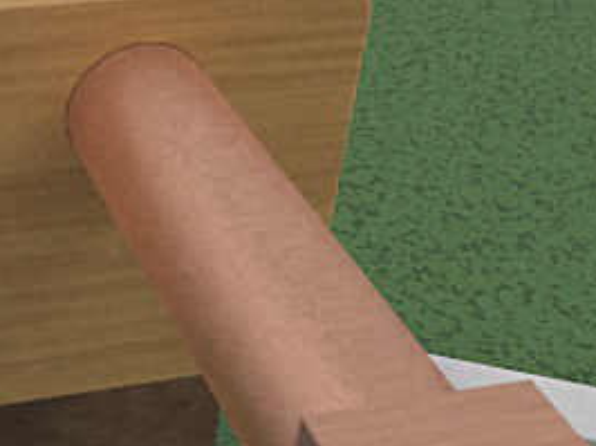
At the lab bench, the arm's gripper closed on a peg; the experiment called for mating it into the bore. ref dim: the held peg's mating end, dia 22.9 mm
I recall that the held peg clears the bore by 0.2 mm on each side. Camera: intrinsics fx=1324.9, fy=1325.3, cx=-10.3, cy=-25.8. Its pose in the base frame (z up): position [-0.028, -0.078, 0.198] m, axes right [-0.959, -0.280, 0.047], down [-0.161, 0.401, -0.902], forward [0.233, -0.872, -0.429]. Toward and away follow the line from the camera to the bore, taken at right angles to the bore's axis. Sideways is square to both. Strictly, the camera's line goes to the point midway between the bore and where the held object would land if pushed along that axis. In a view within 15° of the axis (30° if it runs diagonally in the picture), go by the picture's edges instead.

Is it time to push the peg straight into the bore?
Yes. It's lined up and straight, so slide it straight in.

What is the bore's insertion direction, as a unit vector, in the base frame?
[0.51, -0.86, 0.00]

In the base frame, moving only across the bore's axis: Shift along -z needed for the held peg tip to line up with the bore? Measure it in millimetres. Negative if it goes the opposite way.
0
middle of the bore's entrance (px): (137, 108)
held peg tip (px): (137, 109)
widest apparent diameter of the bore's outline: 151 px
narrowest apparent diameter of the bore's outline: 120 px
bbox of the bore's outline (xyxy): [65, 42, 207, 172]
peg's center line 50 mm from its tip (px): (280, 321)
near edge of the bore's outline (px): (103, 57)
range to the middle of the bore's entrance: 20.6 cm
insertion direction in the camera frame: [-0.25, -0.43, 0.87]
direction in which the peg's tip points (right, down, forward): [-0.25, -0.42, 0.87]

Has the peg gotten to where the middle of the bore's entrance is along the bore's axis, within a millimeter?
yes
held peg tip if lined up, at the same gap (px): (137, 109)
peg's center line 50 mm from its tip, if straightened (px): (280, 322)
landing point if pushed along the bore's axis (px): (137, 108)
